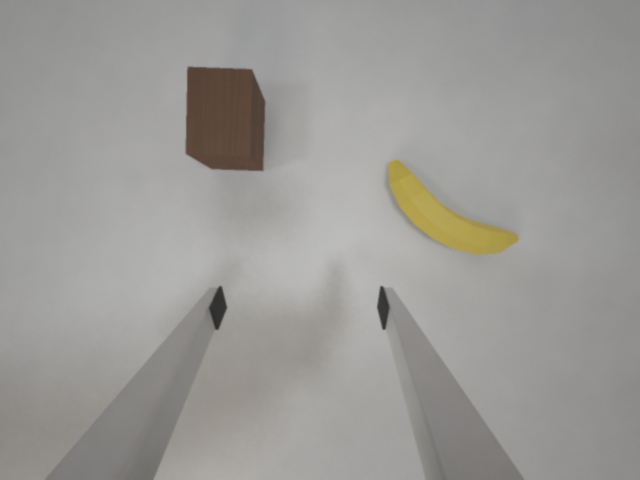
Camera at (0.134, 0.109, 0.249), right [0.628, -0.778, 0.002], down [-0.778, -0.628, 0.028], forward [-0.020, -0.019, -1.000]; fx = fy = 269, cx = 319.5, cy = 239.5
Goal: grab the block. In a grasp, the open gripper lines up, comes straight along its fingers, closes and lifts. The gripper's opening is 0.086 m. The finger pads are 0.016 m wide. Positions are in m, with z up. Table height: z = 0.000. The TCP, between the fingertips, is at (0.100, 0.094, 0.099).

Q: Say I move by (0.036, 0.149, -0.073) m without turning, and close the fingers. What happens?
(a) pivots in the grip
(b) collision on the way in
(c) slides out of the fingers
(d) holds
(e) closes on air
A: b

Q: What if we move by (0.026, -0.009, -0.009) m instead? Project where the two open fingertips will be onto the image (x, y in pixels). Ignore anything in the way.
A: (269, 268) and (414, 268)

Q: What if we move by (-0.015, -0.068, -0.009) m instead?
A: (303, 383) and (446, 382)

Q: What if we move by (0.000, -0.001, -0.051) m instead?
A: (250, 281) and (365, 281)

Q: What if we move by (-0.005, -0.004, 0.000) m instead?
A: (224, 308) and (377, 308)
